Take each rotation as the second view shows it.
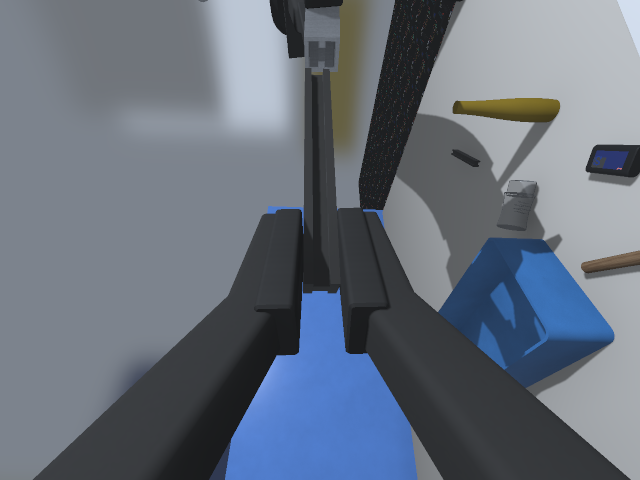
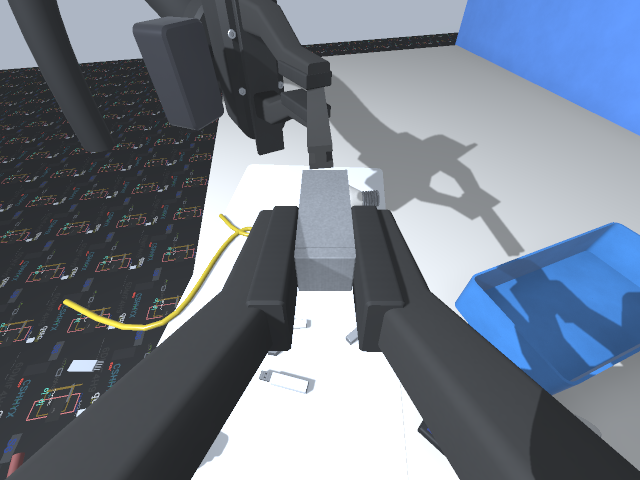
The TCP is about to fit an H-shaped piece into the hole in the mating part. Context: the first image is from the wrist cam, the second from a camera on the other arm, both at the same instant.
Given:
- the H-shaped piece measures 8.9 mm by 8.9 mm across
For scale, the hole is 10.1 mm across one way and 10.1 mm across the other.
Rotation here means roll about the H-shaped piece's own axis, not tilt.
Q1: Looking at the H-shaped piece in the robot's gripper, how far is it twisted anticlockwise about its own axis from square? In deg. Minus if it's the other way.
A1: 4
